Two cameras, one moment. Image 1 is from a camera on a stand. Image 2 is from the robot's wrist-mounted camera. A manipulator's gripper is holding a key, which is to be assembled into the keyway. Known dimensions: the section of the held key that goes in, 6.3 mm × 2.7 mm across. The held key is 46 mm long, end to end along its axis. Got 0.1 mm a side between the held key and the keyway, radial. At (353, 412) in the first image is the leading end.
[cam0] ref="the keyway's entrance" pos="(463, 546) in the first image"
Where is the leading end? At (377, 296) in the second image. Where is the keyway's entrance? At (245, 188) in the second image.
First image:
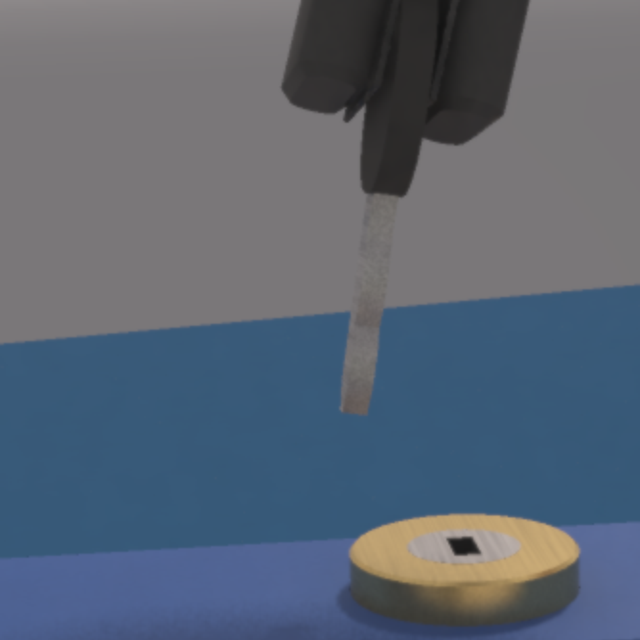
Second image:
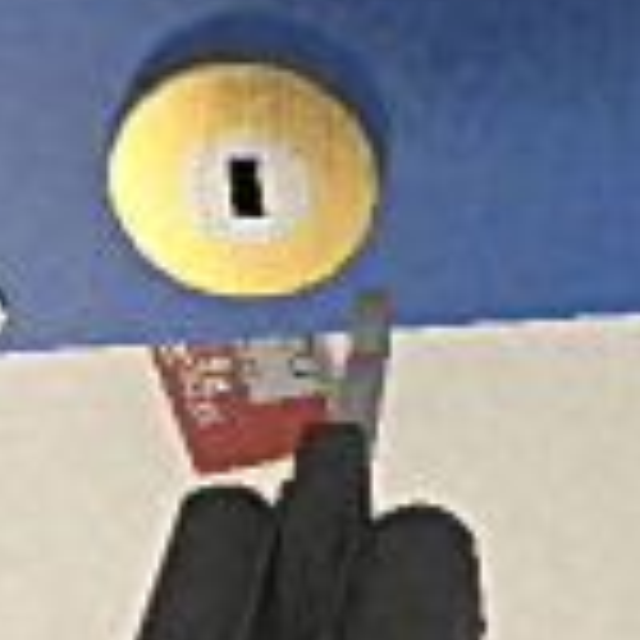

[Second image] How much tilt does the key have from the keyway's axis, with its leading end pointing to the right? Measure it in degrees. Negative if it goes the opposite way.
+10
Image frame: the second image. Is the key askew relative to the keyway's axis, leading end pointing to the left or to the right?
Right
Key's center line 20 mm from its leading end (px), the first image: (378, 227)
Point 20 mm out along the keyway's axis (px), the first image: (460, 365)
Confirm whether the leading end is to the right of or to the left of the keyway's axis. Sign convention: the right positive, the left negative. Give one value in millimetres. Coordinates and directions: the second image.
+11.2
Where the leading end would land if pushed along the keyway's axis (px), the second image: (367, 216)
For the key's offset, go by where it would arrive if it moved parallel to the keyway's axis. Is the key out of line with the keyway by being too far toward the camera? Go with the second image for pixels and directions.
No
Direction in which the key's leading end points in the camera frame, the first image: [-0.12, 0.98, 0.15]
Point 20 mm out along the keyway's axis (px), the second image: (247, 300)
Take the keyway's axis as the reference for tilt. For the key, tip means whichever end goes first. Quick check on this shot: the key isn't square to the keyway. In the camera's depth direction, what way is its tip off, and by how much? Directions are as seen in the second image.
Toward the camera, 6°
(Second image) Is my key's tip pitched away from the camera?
No.
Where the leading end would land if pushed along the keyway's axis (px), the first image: (357, 542)
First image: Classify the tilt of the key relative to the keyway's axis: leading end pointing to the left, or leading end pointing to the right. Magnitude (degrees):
9 degrees left
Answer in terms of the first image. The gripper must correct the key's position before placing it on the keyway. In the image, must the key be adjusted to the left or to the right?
To the right
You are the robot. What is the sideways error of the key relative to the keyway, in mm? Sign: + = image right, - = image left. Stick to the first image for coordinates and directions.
-11.5 mm
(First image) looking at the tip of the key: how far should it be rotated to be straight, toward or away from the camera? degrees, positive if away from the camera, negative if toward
+7°
